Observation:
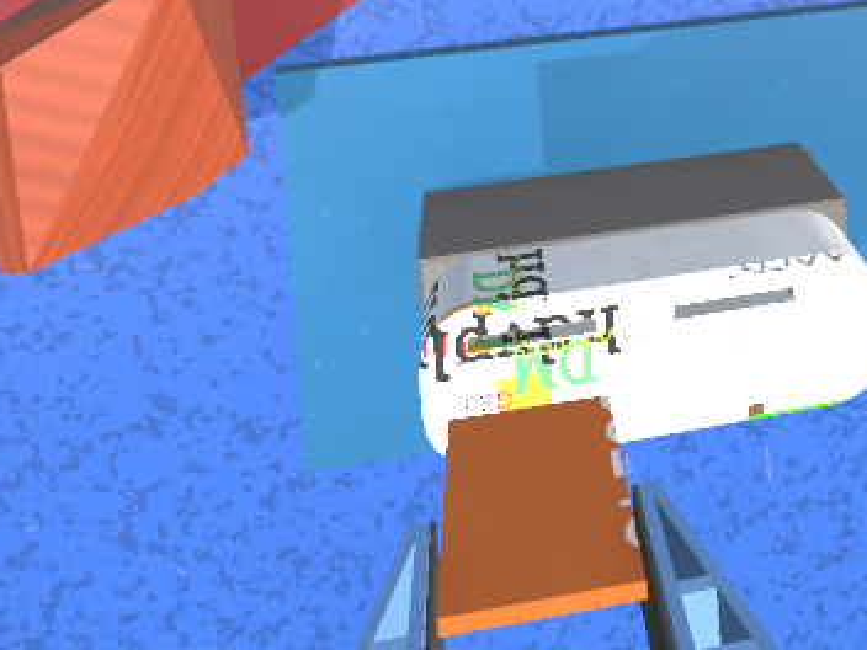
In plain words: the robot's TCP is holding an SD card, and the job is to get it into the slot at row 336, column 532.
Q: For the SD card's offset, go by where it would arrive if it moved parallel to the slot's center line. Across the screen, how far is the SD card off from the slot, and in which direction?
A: 1.8 mm to the left
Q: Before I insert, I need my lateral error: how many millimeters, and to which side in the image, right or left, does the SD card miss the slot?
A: 1.8 mm, left
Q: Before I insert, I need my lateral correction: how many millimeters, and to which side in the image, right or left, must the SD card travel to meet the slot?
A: 1.8 mm, right
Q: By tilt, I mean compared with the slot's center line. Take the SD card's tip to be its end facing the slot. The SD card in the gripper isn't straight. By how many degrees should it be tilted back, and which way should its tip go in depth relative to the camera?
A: 2.9°, tip toward the camera
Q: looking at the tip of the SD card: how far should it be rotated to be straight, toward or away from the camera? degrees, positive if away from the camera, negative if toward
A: -2.9°
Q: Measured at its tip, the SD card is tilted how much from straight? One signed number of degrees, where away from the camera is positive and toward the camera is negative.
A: +2.9°
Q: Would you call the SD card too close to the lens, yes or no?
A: Yes
